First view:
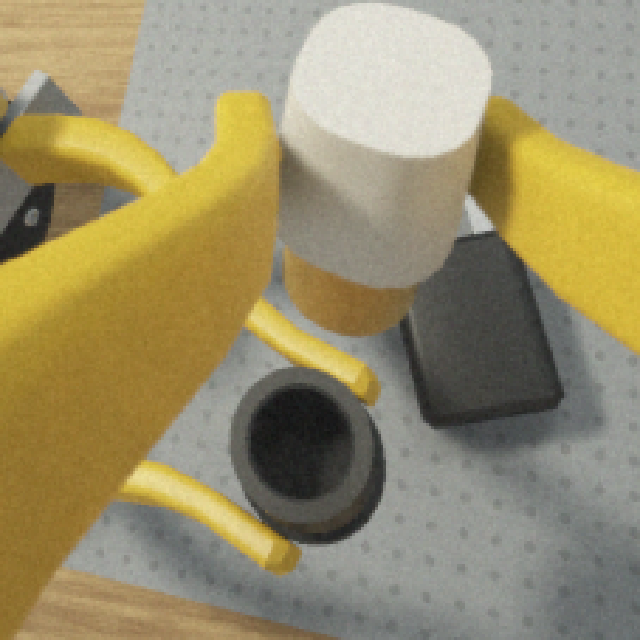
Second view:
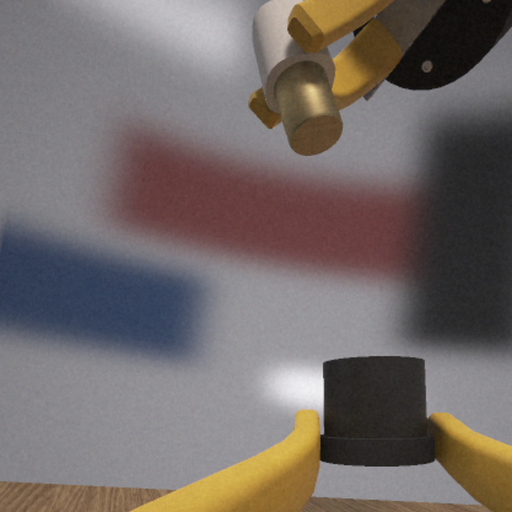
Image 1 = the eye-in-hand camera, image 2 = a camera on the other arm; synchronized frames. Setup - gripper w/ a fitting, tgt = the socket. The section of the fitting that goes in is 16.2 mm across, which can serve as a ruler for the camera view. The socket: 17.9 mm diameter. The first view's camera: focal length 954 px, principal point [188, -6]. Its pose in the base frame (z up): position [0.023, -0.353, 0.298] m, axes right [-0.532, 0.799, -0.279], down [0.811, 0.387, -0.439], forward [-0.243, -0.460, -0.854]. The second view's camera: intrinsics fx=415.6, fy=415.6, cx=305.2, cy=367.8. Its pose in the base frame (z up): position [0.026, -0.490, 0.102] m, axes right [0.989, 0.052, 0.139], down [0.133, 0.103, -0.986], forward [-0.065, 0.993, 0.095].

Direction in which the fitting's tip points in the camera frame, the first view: [0.01, 0.72, 0.69]
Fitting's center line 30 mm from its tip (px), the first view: [381, 121]
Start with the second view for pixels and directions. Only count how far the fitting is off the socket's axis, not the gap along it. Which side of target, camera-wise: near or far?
Far.
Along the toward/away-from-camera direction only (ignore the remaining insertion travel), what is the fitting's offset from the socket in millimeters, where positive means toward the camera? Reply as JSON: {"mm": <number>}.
{"mm": -5.8}
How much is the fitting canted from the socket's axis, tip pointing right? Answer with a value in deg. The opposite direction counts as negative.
+15.9
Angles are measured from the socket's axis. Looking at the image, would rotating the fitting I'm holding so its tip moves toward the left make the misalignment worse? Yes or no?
No
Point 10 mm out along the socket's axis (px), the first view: [294, 431]
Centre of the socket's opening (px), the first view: [300, 441]
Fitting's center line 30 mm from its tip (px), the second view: [288, 49]
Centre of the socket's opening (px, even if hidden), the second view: [372, 362]
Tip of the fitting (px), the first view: [348, 276]
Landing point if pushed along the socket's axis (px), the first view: [371, 393]
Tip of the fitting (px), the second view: [316, 136]
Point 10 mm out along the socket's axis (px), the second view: [372, 323]
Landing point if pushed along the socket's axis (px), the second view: [319, 366]
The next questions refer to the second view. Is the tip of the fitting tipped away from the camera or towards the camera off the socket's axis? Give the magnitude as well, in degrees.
Towards, 1.5°
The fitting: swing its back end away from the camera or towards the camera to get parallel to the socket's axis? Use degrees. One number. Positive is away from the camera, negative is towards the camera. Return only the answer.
-1.5
